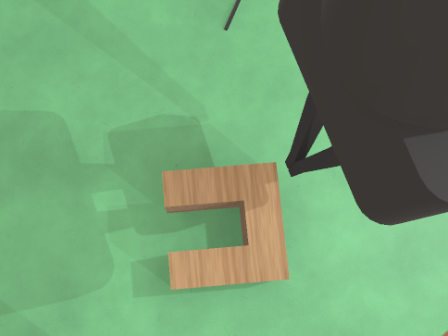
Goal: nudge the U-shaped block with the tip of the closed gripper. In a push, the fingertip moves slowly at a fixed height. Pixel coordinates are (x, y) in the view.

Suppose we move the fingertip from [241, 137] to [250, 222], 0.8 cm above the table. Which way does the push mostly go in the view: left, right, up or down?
down

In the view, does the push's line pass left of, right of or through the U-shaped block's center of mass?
Right of it

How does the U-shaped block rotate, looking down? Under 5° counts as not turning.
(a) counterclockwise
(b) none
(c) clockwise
c
